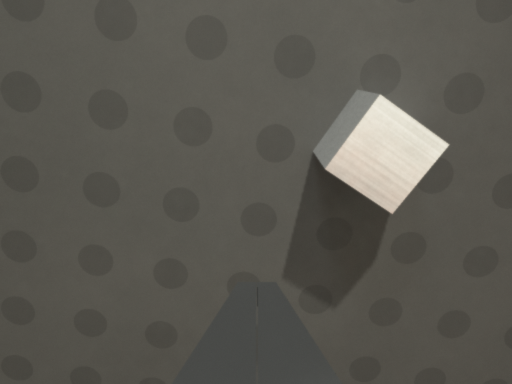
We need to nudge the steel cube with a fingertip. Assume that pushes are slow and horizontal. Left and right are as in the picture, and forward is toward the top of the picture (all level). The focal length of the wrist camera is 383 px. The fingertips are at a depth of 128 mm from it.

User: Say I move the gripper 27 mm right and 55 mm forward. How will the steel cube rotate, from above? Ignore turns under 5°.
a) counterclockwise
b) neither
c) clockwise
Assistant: c

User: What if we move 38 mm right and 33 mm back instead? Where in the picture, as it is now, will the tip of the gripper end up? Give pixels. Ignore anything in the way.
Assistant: [361, 369]

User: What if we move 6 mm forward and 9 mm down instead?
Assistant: [256, 262]

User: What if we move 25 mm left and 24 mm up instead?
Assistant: [167, 337]
